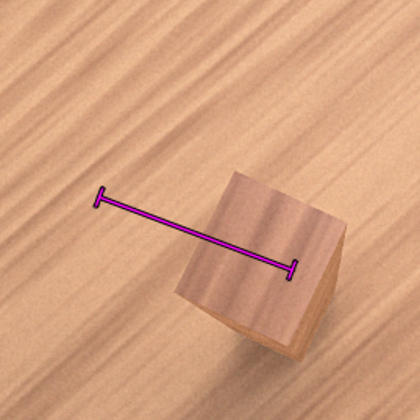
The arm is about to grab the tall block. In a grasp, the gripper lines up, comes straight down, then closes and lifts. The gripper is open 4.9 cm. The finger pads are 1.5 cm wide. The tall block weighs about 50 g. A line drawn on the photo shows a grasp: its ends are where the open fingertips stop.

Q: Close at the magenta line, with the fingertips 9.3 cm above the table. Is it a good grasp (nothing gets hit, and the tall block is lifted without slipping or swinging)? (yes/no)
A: no
